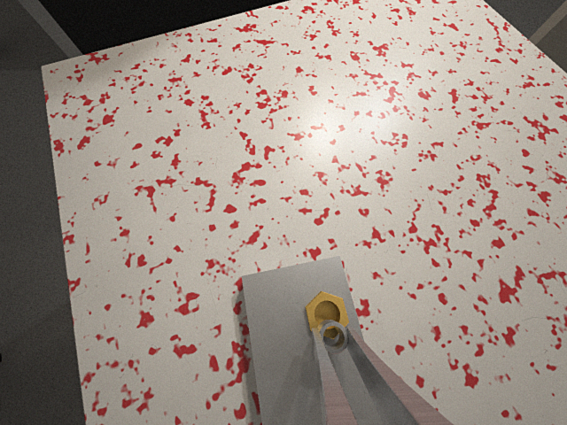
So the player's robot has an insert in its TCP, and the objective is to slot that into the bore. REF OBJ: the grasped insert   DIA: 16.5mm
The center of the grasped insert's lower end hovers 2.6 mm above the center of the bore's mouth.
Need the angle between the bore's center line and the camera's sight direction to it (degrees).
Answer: 11 degrees

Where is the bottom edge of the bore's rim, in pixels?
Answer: (328, 329)

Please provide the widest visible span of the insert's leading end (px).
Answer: 30 px

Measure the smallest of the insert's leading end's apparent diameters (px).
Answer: 26 px

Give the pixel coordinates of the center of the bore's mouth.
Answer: (327, 314)

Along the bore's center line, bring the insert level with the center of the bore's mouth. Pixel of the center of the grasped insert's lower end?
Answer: (328, 333)

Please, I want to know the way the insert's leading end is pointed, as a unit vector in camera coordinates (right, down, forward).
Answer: [0.03, 0.36, 0.93]

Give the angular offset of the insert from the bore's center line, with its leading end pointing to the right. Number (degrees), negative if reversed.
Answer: 2

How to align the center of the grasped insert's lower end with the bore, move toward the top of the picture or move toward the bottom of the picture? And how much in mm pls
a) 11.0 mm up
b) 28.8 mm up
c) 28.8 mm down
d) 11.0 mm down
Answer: a

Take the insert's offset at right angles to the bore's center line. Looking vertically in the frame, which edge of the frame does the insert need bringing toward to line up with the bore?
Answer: The top edge

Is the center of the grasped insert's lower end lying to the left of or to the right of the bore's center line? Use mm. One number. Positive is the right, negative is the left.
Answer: 0.2

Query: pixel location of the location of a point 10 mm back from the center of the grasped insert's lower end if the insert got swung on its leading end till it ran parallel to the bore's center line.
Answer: (333, 336)

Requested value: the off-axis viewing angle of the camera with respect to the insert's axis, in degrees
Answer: 11 degrees

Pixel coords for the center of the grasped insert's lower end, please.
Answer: (329, 334)
